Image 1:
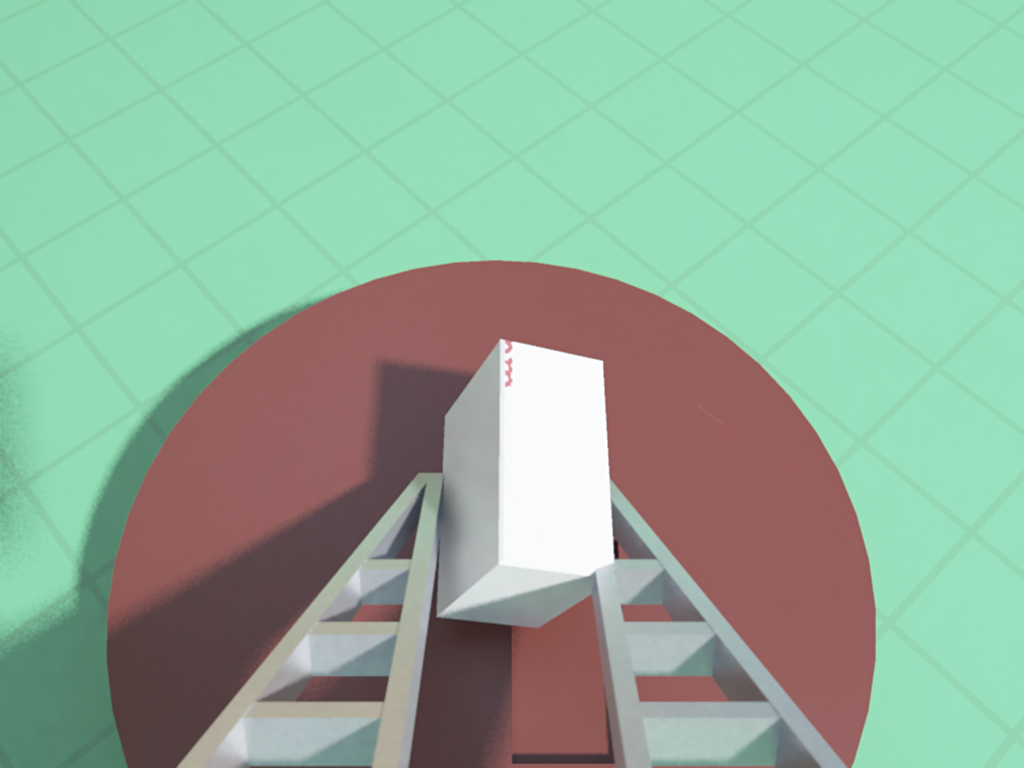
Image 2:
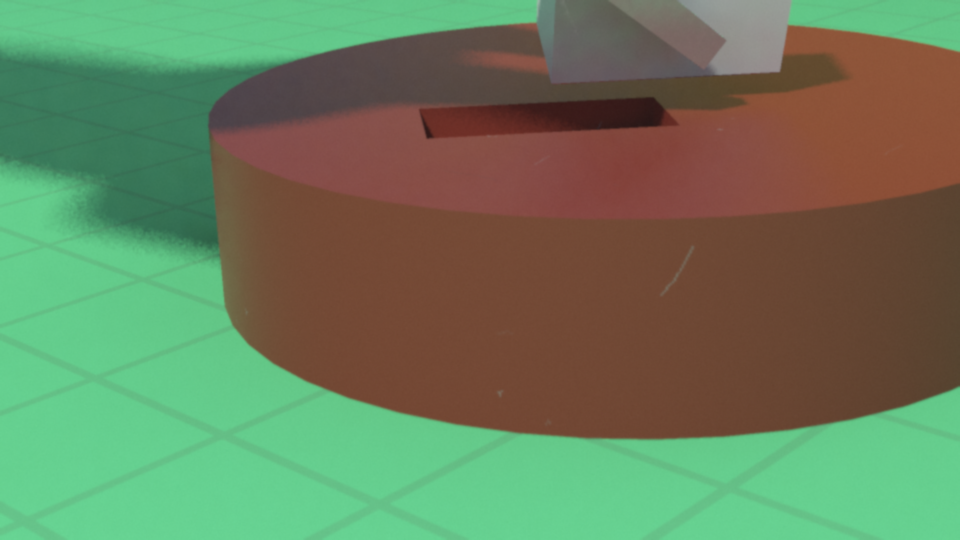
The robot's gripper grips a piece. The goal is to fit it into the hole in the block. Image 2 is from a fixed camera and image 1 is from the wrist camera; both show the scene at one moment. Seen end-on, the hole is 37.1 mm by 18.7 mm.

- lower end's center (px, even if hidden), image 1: (488, 519)
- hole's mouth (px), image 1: (568, 644)
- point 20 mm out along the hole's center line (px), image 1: (575, 609)
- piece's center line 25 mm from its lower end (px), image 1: (547, 460)
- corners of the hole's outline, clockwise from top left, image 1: (512, 538), (618, 538), (631, 764), (512, 764)
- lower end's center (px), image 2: (655, 49)
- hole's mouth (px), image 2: (545, 116)
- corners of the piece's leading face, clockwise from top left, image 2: (539, 27), (750, 16), (775, 72), (554, 84)
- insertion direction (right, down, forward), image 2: [0.03, 0.94, 0.34]
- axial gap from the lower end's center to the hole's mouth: 6.7 mm
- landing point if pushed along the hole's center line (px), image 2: (654, 90)
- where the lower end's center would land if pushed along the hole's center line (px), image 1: (489, 533)
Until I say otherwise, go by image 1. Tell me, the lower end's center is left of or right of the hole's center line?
left
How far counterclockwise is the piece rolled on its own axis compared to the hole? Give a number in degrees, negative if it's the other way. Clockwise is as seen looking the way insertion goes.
0
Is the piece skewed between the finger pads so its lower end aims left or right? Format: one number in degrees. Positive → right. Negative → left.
-22
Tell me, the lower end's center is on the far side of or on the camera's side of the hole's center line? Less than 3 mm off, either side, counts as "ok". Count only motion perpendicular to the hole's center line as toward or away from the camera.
far side
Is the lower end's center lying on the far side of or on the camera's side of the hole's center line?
far side
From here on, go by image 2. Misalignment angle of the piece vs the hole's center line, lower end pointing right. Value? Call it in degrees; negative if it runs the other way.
-4
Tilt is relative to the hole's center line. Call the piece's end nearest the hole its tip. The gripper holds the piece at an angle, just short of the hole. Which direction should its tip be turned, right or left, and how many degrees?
Right, 4 degrees
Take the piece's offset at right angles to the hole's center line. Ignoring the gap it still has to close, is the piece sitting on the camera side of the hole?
No
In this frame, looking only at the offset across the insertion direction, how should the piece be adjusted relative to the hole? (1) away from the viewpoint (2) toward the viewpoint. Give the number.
2
